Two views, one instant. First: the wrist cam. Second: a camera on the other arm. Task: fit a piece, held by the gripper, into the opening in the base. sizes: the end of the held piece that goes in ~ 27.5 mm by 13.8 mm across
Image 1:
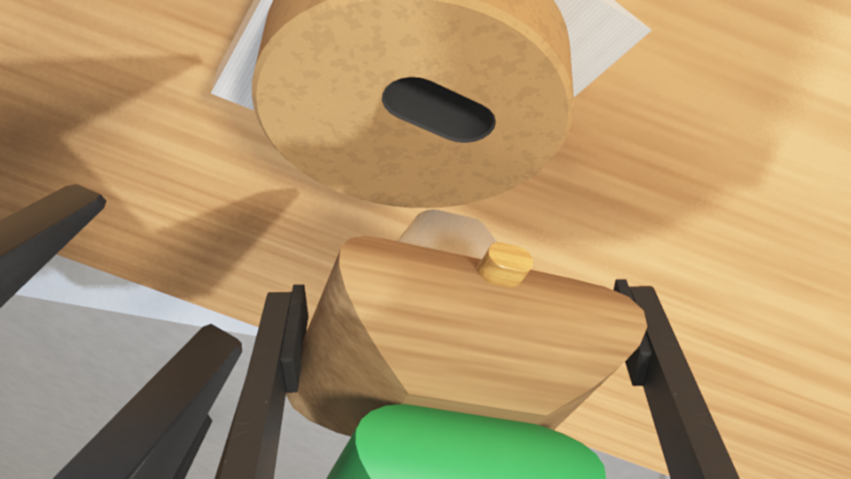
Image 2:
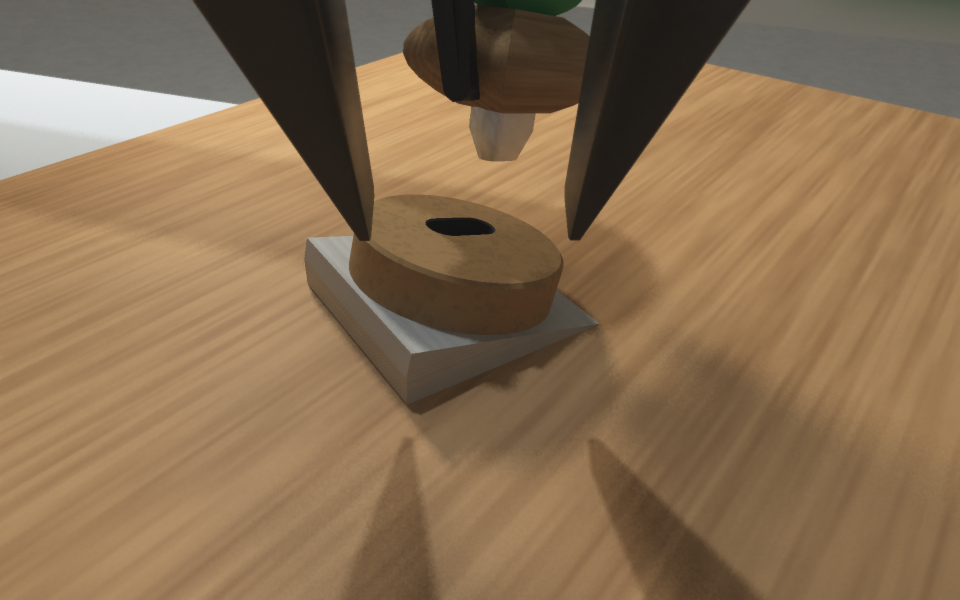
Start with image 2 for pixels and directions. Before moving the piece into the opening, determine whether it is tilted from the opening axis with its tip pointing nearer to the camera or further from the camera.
nearer
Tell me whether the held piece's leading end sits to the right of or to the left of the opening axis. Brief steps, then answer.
Tip at (497, 158), opening at (461, 226)
Gap along the axis ≈ 27.9 mm
Pushed straight in, it lands at (479, 229)
Its miss has a component of 19.1 px to the right
Scale that way ≈ 2.68 px/mm
Offset = 19.1 / 2.68 = 7.1 mm
Answer: right
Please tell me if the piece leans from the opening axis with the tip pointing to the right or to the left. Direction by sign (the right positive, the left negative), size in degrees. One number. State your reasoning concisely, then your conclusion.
Tip at (497, 158)
50 mm back along its center line: (517, 8)
If it were straight, that would be at (534, 12)
The difference has a component of 17.2 px to the left
At about 3.04 px/mm, that's 17.2 / 3.04 = 5.7 mm
Its tail end leans asin(5.7 / 50) = 7° that way, so its tip points to the right
Answer: 7
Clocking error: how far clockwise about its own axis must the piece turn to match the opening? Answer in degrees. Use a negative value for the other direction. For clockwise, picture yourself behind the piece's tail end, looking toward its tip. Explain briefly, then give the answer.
Across its tip, its midline runs from (489, 156) to (506, 161)
Matched to the opening, that would run from (490, 156) to (504, 161)
So it's rolled about 12° anticlockwise
Answer: 12
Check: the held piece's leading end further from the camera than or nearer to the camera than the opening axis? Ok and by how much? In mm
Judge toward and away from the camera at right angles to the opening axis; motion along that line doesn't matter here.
further, 1.1 mm
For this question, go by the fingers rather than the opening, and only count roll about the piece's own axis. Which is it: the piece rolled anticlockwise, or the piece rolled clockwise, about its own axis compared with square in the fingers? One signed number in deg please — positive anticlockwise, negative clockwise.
-19
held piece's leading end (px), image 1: (449, 225)
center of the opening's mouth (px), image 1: (439, 111)
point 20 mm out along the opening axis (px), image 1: (435, 179)
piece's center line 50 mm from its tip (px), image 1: (458, 433)
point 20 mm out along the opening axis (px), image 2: (473, 175)
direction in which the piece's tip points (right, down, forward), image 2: [-0.12, 0.93, 0.35]
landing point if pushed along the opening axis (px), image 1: (453, 129)
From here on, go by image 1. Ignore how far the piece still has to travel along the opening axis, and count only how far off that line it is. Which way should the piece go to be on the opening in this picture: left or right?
left
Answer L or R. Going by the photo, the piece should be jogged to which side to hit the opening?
L
